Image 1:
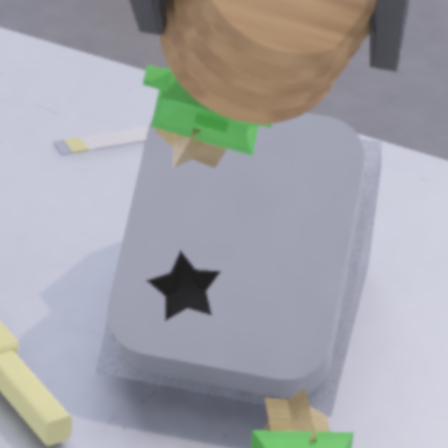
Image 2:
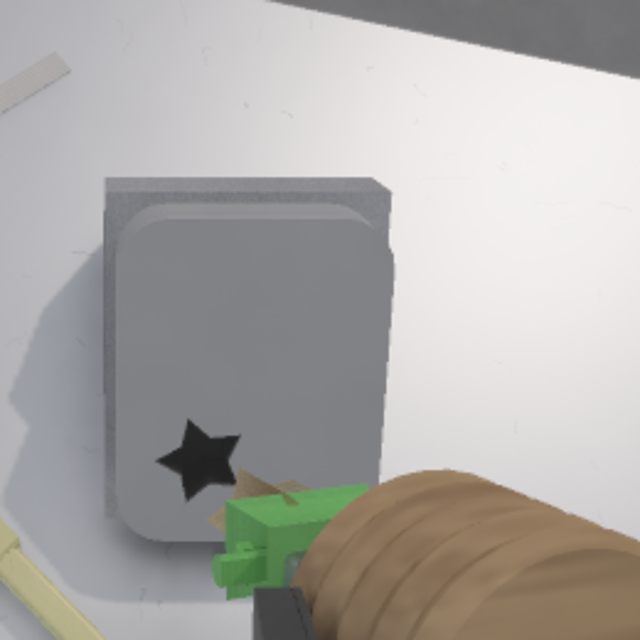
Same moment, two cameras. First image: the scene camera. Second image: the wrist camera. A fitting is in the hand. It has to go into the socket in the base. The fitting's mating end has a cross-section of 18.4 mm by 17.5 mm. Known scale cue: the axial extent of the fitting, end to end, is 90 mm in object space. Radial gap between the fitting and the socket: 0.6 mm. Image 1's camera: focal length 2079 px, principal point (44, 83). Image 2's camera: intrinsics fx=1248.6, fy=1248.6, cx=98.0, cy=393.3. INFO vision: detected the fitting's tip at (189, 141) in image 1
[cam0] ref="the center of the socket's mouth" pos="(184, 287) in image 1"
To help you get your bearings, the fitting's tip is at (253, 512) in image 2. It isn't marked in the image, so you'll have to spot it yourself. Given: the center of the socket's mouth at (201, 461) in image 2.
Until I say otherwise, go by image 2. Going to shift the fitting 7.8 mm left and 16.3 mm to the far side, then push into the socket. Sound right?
Not yet. Swing the fitting's rear end 19 degrees left and 3 degrees to the far side, pivoting on its tip. Then make that move, and guide it straight in.
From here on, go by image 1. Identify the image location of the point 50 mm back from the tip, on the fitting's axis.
(241, 54)
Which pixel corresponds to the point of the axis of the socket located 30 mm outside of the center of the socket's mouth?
(176, 254)
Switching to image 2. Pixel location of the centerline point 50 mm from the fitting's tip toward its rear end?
(393, 601)
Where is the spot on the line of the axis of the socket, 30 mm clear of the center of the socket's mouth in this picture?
(212, 510)
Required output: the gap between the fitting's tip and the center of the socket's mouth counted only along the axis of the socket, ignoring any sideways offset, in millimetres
71.9 mm
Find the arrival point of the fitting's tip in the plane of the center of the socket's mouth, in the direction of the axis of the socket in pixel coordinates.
(217, 392)
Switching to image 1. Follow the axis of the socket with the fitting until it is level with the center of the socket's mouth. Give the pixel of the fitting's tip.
(208, 232)
